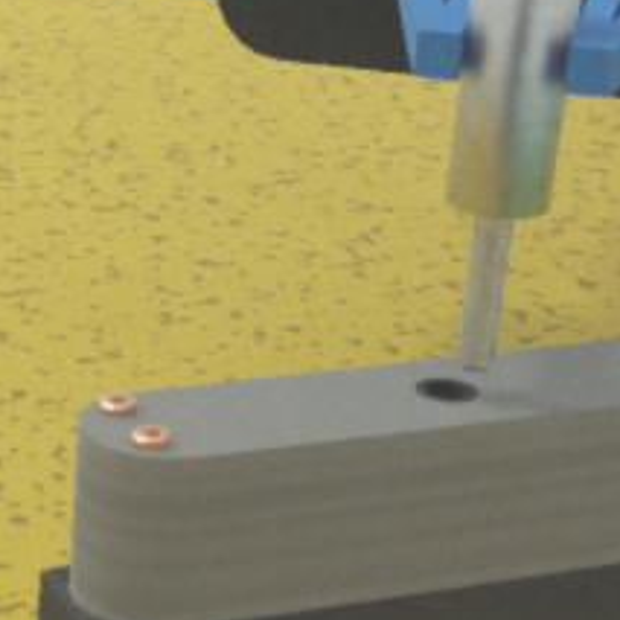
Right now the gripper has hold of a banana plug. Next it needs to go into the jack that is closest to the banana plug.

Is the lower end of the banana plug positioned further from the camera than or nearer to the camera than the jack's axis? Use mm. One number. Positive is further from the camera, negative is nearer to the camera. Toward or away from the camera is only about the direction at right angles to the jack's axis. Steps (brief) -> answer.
Tip at (473, 366), jack at (446, 390)
Gap along the axis ≈ 3.3 mm
Pushed straight in, it lands at (469, 395)
Its miss has a component of 2.4 px nearer to the camera
Scale that way ≈ 3.44 px/mm
Offset = 2.4 / 3.44 = 0.7 mm
So: -0.7
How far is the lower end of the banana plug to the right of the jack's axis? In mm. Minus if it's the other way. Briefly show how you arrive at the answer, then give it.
Tip at (473, 366), jack at (446, 390)
Gap along the axis ≈ 3.3 mm
Pushed straight in, it lands at (469, 395)
Its miss has a component of 23.6 px to the right
Scale that way ≈ 9.46 px/mm
Offset = 23.6 / 9.46 = 2.5 mm
So: 2.5
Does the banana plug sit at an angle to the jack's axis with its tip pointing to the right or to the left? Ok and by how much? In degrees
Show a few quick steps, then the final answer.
Tip at (473, 366)
30 mm back along its center line: (512, 88)
If it were straight, that would be at (512, 88)
The difference has a component of 0.0 px to the right
At about 10.17 px/mm, that's 0.0 / 10.17 = 0.0 mm
Its tail end leans asin(0.0 / 30) = 0° that way
So: 0°
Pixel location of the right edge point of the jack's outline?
(469, 393)
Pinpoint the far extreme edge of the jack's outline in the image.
(447, 382)
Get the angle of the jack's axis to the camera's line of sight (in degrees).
68°
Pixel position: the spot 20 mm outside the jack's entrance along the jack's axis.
(470, 211)
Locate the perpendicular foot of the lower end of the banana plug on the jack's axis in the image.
(450, 361)
